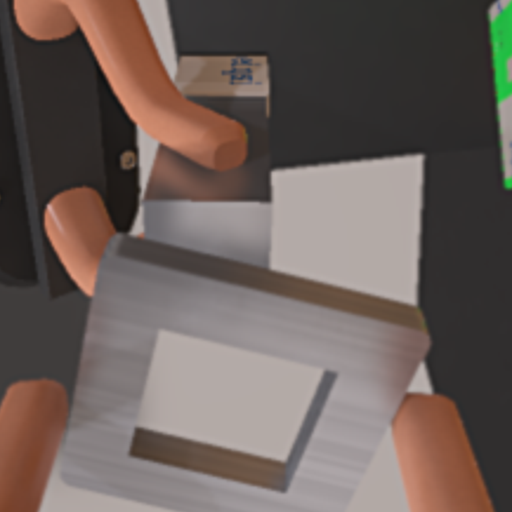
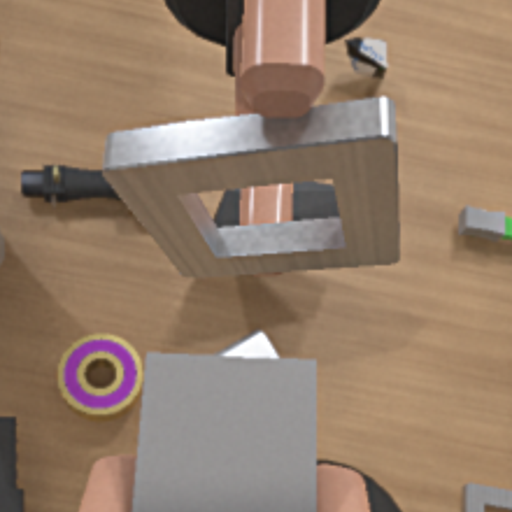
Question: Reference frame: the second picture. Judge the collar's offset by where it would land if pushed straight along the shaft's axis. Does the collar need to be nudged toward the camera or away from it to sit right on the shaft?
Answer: Toward it
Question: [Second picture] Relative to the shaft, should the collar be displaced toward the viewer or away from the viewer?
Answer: Toward the viewer
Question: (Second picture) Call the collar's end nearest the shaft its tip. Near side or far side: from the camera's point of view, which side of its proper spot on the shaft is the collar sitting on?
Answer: Far side
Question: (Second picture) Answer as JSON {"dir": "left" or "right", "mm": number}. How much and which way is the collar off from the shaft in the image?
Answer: {"dir": "right", "mm": 4}
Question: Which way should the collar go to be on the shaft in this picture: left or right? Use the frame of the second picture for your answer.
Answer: left
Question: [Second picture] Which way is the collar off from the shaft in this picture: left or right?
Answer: right
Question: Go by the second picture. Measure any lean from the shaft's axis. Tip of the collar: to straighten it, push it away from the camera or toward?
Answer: Toward
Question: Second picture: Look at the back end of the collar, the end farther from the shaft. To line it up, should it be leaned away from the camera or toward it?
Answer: Away
